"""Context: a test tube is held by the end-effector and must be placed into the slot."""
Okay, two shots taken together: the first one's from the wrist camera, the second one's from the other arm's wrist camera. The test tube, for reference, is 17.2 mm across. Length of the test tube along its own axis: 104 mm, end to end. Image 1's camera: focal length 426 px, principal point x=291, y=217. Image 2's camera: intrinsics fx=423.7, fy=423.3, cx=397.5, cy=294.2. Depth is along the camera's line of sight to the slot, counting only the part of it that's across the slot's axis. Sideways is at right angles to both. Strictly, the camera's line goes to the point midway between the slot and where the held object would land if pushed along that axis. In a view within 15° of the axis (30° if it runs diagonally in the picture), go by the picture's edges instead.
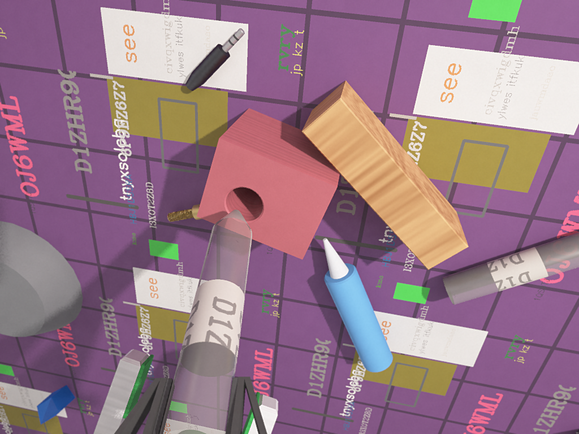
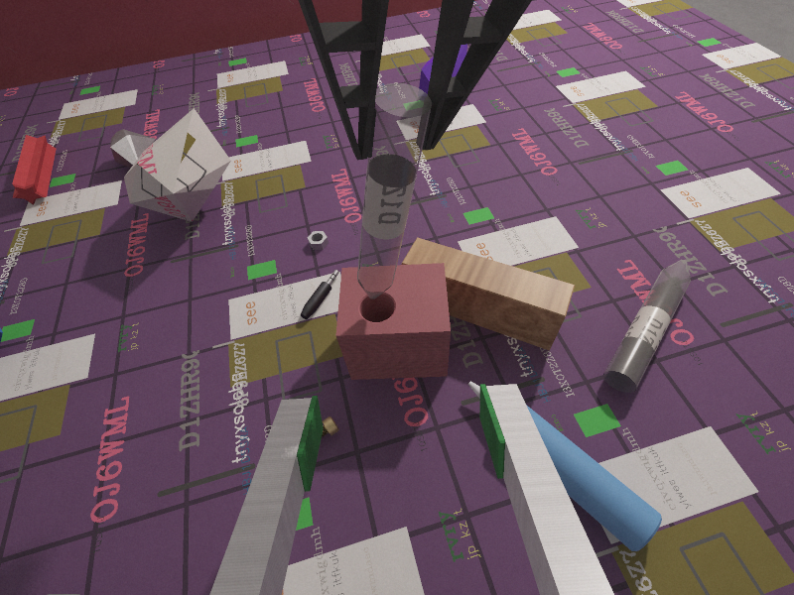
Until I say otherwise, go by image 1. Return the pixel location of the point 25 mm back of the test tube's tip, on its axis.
x=229, y=248

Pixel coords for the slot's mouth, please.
x=243, y=205

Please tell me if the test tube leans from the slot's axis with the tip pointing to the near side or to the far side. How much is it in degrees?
0 degrees

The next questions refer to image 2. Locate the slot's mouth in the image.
x=377, y=306

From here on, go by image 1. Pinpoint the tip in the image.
x=236, y=213

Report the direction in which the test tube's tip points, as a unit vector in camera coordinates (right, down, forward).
[0.00, -0.58, 0.82]

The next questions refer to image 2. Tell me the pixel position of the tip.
x=372, y=295

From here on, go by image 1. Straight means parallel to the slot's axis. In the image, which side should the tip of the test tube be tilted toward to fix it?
Right

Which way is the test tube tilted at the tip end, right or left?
Left

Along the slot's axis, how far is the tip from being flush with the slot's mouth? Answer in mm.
10 mm

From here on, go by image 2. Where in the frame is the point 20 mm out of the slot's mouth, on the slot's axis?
x=372, y=283

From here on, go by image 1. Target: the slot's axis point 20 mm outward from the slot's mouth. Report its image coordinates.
x=231, y=226

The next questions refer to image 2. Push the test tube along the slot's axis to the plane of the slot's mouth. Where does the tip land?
x=374, y=306

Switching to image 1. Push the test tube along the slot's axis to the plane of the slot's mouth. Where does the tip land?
x=241, y=203

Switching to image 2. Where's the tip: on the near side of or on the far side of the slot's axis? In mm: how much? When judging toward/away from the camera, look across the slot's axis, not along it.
0 mm

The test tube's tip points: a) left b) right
a

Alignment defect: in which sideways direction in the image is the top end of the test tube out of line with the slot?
Right
